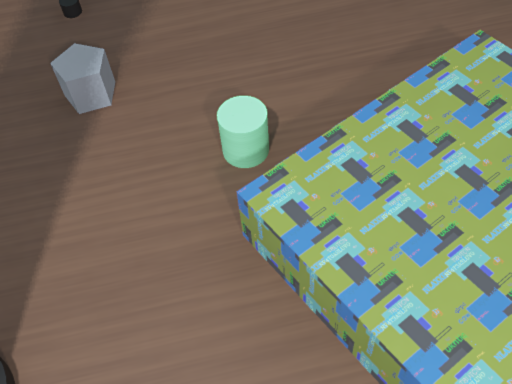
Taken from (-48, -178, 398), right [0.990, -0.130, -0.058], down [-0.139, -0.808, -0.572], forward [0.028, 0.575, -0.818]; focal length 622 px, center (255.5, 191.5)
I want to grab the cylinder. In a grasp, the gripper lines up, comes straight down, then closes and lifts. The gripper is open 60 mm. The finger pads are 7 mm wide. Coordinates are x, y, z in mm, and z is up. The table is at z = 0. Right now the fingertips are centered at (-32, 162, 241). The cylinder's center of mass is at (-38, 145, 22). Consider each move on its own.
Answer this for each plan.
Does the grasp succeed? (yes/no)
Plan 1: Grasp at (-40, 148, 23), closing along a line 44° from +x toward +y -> yes
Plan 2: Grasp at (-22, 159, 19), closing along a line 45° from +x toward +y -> no
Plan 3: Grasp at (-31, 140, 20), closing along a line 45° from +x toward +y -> yes
